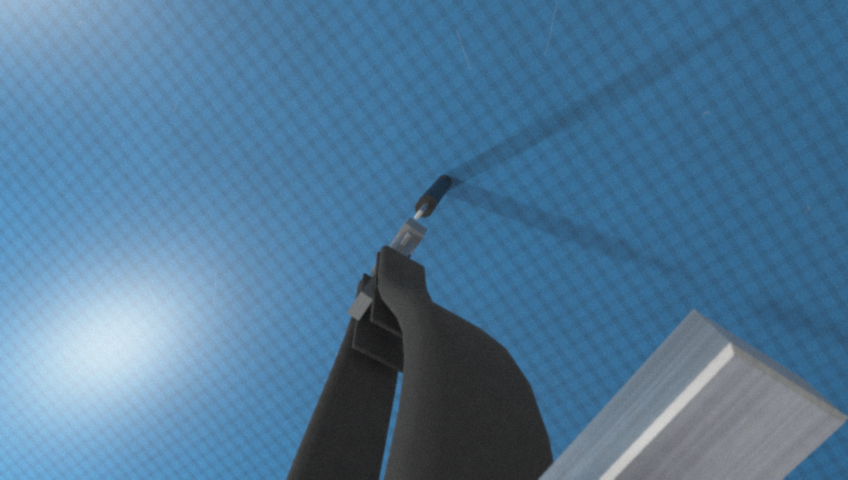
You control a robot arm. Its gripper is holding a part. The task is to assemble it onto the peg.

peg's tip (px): (418, 215)
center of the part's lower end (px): (411, 234)
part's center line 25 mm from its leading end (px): (400, 249)
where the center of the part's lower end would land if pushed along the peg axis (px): (421, 220)
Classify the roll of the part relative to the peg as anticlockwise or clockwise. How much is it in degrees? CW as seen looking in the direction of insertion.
0°
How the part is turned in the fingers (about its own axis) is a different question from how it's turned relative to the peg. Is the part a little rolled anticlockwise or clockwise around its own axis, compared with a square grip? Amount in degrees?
0°
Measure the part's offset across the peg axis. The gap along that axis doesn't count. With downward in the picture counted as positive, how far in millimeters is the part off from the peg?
+2.5 mm
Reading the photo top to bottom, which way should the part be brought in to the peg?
Toward the top
